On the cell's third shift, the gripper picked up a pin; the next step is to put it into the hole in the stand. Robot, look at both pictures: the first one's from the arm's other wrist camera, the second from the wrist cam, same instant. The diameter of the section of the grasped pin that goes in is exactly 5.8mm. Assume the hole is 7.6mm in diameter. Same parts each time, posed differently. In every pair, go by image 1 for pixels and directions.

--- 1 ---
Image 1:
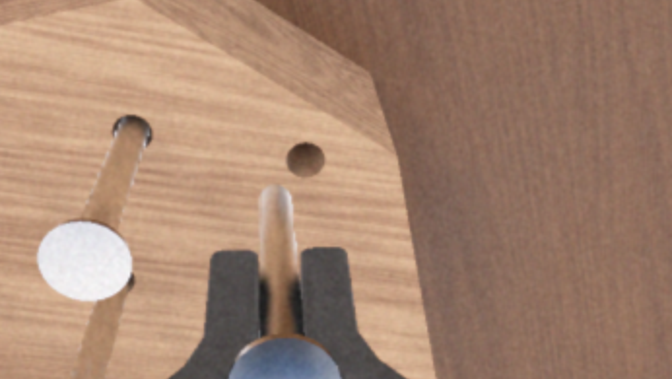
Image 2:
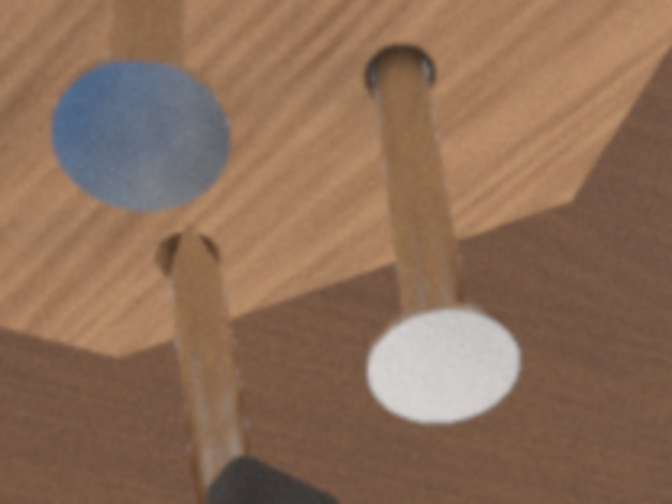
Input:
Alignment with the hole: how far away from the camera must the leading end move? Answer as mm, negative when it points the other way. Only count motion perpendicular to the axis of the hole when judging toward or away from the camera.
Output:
-3.3
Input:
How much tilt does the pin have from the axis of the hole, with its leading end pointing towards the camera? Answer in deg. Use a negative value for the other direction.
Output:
-7
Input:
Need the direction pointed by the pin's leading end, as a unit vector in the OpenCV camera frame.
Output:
[-0.05, -0.32, 0.95]

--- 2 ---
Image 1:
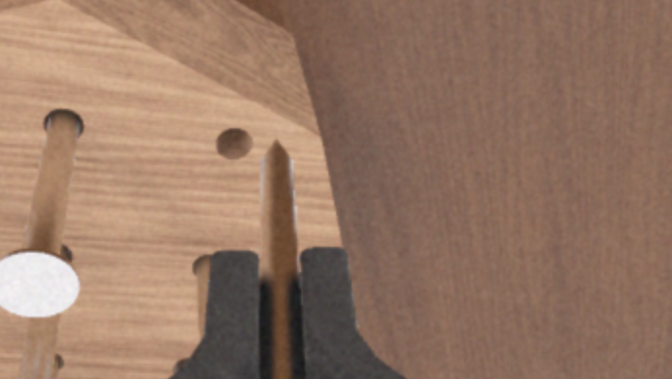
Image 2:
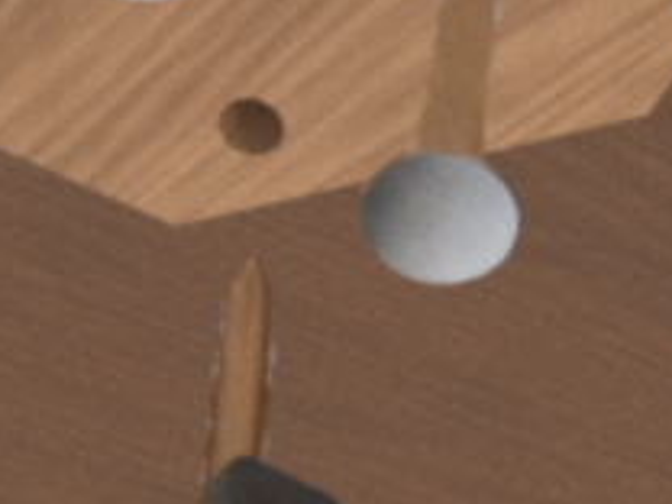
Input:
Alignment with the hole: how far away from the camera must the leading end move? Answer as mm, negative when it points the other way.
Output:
6.3
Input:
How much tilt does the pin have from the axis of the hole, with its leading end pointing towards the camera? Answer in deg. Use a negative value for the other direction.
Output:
-5
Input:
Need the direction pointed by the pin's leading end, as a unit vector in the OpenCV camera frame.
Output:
[-0.04, -0.52, 0.85]

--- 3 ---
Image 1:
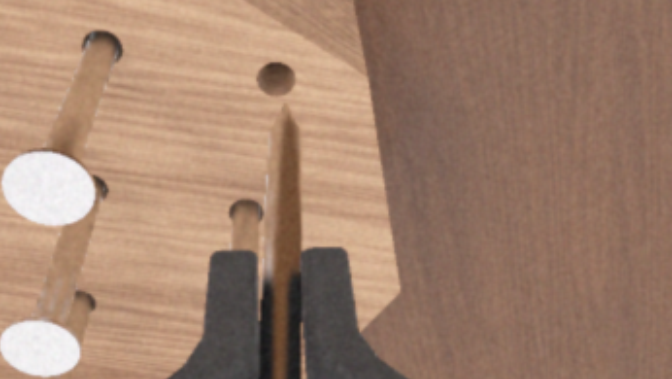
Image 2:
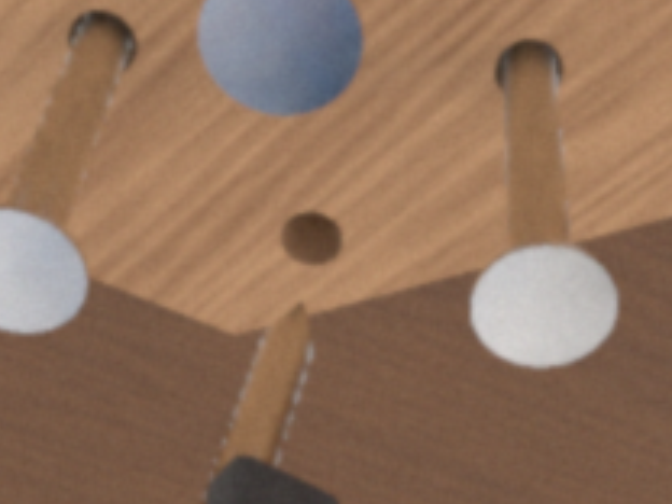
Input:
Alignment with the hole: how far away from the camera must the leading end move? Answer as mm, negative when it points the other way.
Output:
0.7
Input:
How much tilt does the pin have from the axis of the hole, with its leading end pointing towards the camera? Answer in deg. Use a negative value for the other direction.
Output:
7
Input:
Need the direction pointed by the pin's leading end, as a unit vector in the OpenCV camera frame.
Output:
[0.00, -0.67, 0.74]

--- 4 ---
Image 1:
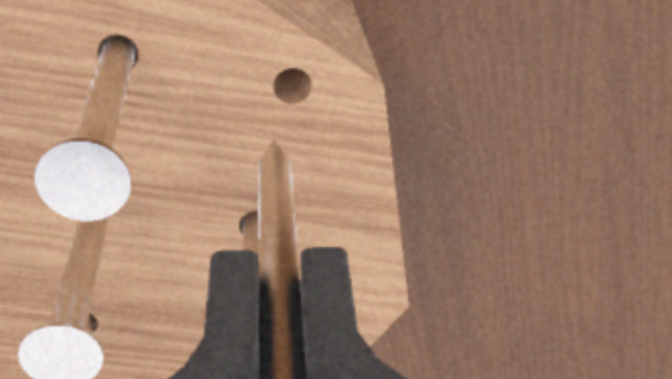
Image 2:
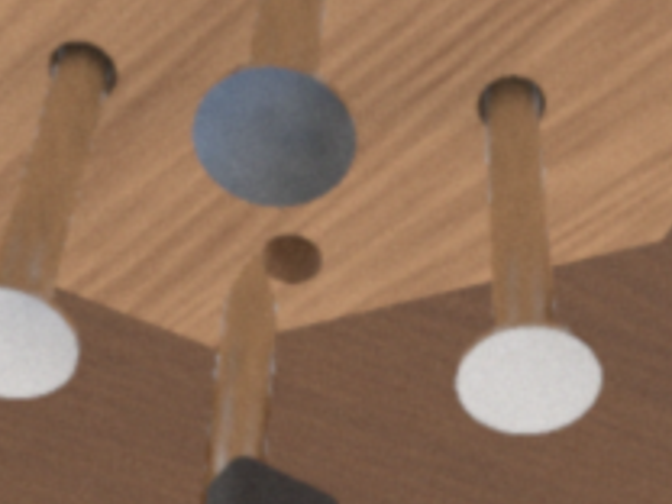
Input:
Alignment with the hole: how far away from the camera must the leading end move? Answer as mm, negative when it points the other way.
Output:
-6.4
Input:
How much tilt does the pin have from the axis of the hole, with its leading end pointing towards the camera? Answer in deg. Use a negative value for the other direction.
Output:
0
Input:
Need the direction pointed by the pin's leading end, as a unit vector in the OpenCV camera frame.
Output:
[-0.05, -0.52, 0.85]

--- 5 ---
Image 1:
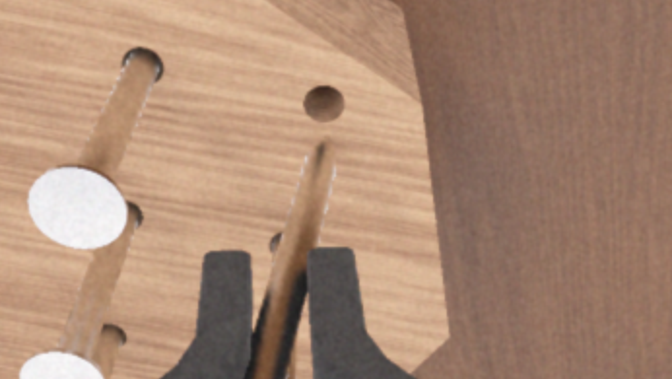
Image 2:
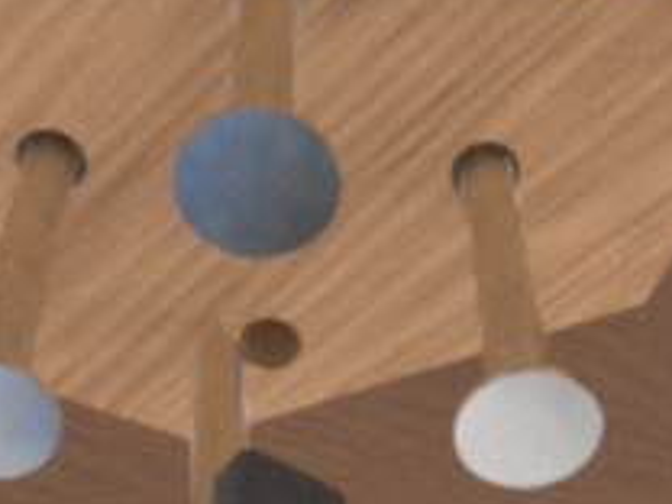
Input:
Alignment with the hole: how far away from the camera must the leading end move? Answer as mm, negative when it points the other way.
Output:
-6.7
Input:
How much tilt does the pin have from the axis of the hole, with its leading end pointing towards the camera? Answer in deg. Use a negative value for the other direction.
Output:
1
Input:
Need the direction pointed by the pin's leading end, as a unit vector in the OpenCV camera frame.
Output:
[0.15, -0.54, 0.83]

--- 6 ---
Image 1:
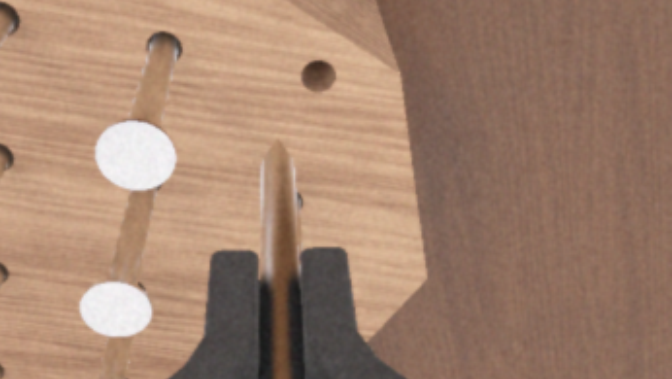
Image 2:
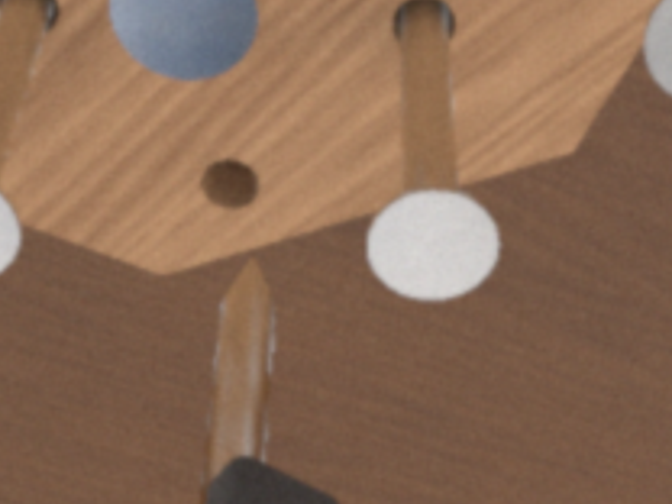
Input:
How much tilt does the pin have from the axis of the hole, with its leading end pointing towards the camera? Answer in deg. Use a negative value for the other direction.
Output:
0
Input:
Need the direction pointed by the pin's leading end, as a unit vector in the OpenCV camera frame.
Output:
[-0.04, -0.52, 0.85]
